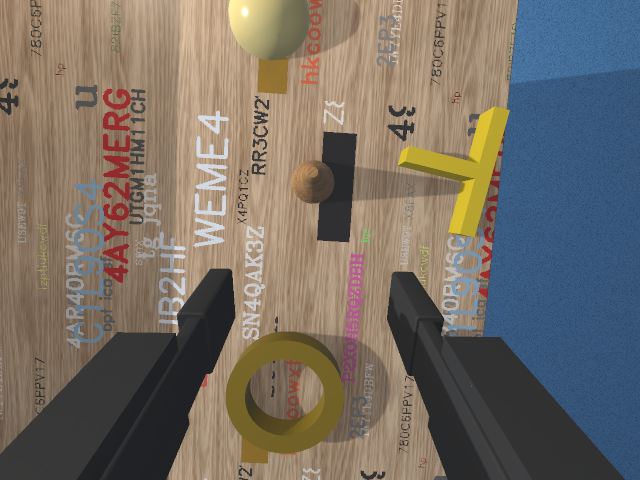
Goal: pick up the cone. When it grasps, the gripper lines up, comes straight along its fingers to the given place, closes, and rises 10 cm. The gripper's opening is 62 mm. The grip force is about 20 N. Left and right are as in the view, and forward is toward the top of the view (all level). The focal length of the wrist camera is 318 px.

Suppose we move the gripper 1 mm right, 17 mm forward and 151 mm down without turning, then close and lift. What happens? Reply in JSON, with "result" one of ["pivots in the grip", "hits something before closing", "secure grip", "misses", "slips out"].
{"result": "misses"}
